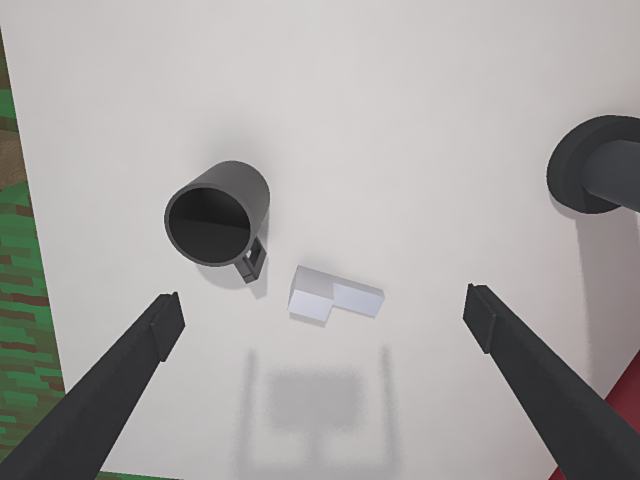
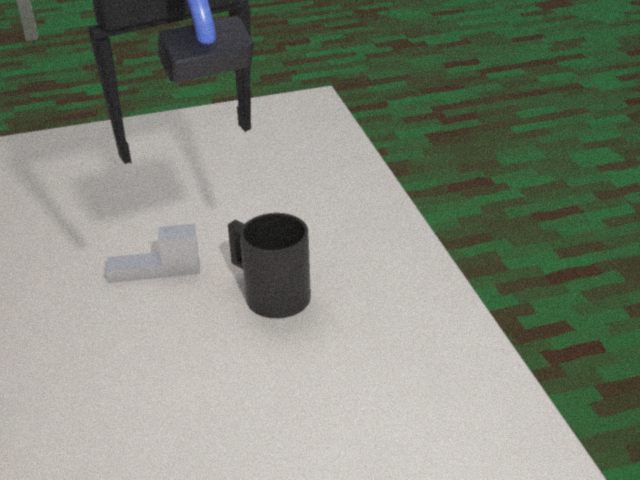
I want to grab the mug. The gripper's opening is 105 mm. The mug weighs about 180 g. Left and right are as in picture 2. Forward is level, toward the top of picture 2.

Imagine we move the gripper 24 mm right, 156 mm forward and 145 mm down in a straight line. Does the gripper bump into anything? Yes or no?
No
